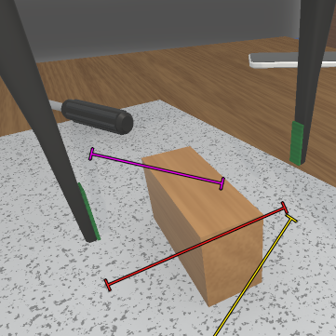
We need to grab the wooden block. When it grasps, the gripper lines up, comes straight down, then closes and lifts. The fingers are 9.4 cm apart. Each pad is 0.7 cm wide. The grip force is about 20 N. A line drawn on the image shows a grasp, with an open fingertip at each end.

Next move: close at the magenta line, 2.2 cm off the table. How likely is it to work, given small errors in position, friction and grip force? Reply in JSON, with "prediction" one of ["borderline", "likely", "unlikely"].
{"prediction": "unlikely"}
